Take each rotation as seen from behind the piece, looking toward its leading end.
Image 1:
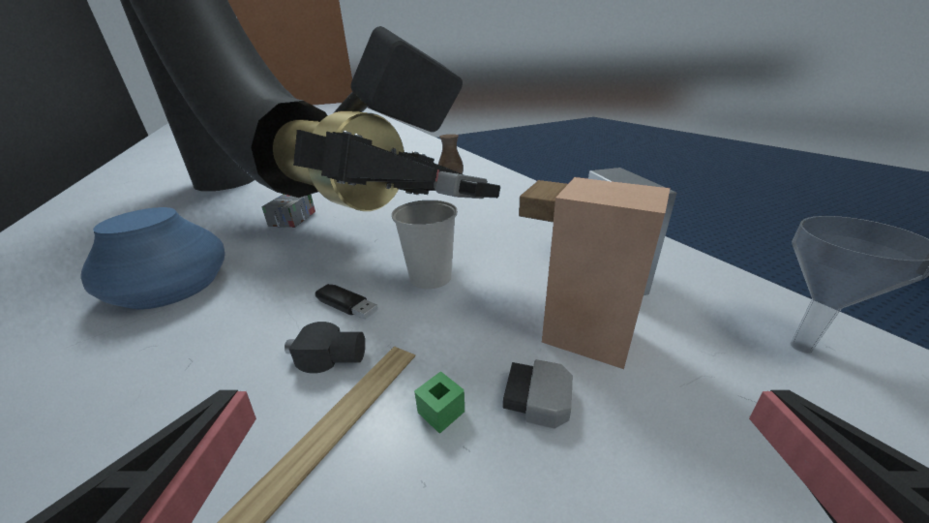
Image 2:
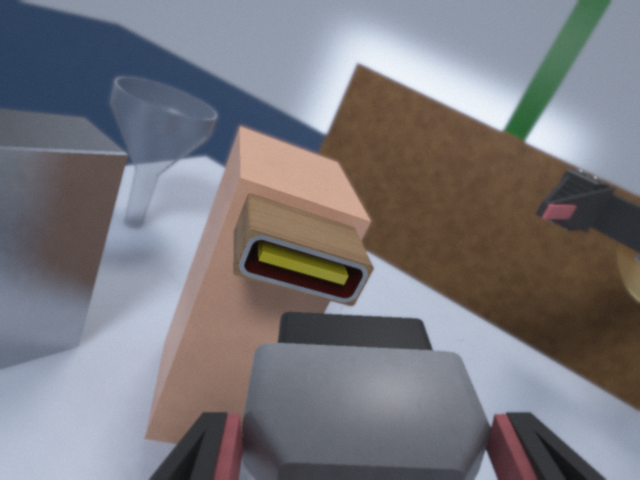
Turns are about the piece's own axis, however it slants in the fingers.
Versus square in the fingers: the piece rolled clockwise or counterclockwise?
Clockwise
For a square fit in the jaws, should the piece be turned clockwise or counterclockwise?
Counterclockwise
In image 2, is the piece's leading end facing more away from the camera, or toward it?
Away
